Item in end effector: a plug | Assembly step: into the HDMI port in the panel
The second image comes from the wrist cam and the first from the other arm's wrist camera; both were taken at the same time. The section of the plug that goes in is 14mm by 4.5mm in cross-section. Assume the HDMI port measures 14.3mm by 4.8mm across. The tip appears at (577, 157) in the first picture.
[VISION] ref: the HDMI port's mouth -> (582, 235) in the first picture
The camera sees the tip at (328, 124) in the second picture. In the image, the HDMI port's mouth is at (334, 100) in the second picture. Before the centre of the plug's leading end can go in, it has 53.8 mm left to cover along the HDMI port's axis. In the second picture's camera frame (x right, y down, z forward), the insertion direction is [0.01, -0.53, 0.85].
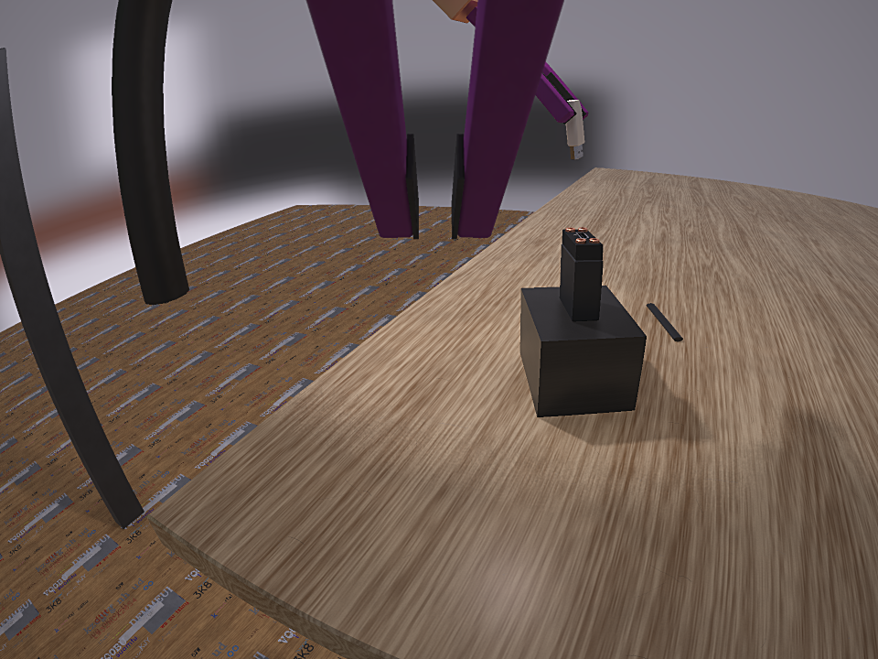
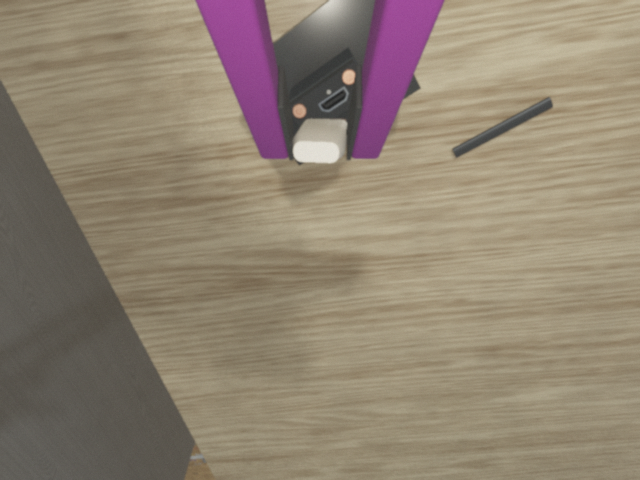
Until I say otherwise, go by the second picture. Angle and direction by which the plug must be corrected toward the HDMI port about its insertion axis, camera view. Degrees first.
33.5° counterclockwise

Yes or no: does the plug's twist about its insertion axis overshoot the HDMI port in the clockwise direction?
Yes

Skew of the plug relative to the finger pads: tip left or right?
right

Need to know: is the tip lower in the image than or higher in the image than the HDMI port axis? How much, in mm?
higher, 3.2 mm

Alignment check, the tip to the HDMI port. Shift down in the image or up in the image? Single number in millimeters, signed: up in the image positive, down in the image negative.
-3.2

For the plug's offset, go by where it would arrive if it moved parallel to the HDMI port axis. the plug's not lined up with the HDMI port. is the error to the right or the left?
to the left

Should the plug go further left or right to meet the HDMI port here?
right

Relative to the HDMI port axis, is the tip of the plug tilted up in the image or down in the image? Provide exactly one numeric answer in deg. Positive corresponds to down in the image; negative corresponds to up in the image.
+3.0

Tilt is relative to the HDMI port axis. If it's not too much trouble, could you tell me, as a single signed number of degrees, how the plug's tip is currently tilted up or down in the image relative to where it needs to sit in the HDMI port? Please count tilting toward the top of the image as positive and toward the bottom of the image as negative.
-3.0°

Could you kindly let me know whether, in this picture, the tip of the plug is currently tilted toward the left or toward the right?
The tip is tilted toward the right.

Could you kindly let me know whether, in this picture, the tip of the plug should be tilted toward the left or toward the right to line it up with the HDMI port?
The tip should be tilted toward the left.

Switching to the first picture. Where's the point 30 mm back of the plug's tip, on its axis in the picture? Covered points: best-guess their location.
(573, 112)

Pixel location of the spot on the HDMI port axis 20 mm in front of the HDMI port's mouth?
(583, 207)

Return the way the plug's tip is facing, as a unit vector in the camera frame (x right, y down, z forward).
[0.16, 0.86, 0.49]

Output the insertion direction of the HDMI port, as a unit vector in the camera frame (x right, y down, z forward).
[0.06, 0.89, 0.44]

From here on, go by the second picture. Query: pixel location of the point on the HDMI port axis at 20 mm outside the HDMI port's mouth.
(335, 110)

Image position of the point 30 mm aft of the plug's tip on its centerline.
(319, 145)

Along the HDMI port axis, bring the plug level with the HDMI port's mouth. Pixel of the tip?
(327, 94)

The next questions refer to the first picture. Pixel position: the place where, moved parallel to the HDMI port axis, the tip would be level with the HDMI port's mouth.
(576, 235)
